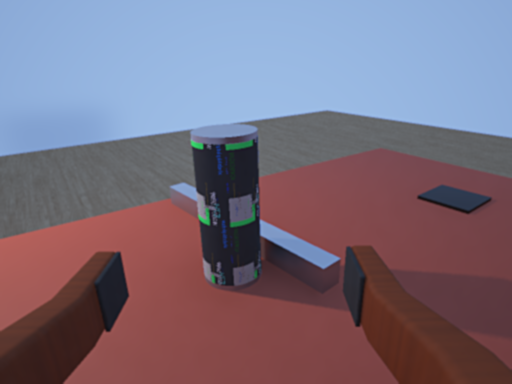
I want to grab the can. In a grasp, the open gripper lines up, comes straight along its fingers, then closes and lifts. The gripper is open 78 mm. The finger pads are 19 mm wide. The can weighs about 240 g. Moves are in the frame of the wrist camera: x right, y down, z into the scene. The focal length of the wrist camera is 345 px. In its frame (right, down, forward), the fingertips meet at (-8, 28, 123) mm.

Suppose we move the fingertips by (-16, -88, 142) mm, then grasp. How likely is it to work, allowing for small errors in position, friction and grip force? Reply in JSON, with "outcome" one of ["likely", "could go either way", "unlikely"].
{"outcome": "unlikely"}
